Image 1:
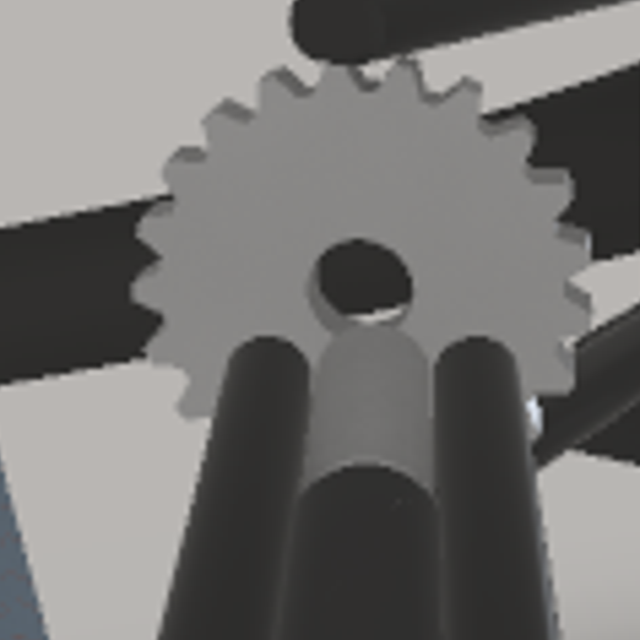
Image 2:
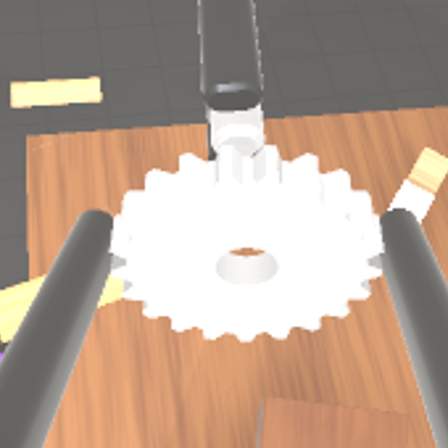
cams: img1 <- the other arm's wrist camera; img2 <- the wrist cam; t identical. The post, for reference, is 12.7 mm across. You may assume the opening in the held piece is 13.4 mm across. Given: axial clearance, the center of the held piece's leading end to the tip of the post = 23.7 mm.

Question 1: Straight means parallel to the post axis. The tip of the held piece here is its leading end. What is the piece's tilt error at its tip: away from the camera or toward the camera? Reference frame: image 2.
The tip is off by 5° away from the camera.
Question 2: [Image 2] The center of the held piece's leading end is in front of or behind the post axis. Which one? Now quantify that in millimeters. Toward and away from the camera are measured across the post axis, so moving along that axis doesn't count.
2.1 mm behind
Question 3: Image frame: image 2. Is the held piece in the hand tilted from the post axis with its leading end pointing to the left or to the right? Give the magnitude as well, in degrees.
3 degrees right
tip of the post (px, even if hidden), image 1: [373, 370]
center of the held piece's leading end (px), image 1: [360, 291]
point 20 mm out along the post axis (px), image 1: [376, 304]
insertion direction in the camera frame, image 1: [0.00, 0.26, -0.96]
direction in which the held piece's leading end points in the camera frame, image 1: [-0.09, 0.20, -0.97]
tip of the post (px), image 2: [238, 147]
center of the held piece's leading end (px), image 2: [247, 237]
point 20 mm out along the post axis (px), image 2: [244, 218]
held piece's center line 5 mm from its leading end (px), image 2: [247, 256]
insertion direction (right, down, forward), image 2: [-0.08, -0.74, 0.67]
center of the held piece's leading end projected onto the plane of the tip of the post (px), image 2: [240, 153]
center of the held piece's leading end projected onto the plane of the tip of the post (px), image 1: [354, 368]
